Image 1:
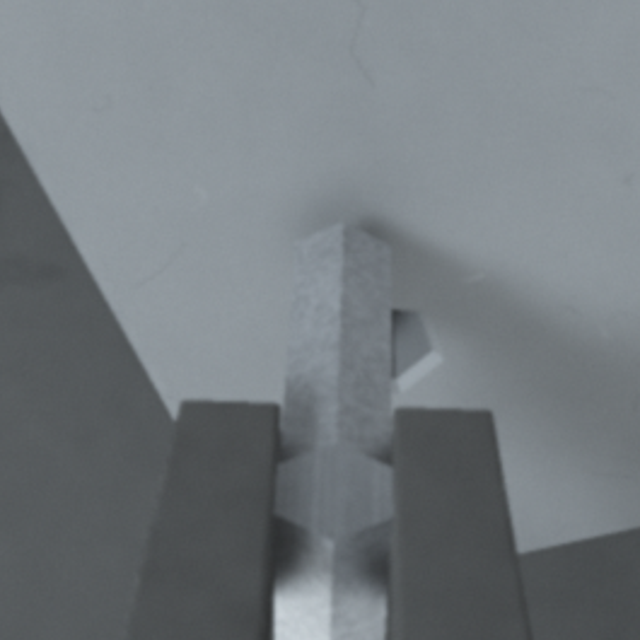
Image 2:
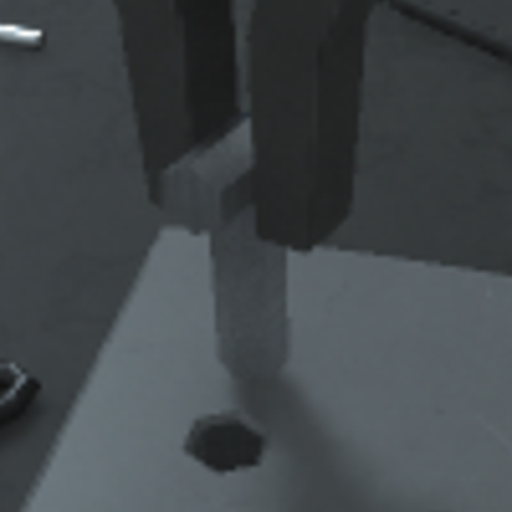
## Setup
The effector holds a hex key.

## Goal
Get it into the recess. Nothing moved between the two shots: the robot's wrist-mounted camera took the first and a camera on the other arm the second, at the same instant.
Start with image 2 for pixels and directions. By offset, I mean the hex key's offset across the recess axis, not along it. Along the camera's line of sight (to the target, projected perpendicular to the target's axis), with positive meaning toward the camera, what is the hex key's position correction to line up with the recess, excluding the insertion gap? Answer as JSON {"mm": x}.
{"mm": 12}
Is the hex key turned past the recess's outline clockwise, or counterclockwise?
clockwise
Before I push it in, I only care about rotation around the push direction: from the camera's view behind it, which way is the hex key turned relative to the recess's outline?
Clockwise
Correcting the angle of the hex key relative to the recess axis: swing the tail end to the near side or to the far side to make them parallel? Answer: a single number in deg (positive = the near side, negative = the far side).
1
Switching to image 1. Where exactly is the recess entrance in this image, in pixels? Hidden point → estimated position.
(382, 349)
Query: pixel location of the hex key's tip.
(342, 261)
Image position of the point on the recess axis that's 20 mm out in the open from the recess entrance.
(390, 508)
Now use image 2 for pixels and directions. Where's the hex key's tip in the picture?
(253, 362)
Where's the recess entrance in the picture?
(228, 441)
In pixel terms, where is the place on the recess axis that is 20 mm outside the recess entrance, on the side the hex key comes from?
(225, 318)
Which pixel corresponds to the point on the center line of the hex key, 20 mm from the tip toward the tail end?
(247, 237)
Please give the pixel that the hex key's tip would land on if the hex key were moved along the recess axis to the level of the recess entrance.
(253, 375)
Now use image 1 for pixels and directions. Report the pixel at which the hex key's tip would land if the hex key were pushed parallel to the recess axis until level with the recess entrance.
(342, 244)
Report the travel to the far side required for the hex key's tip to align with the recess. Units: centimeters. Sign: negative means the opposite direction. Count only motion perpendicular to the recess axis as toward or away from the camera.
1.3
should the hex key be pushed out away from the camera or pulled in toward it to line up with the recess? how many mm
pushed out away from the camera, 13 mm
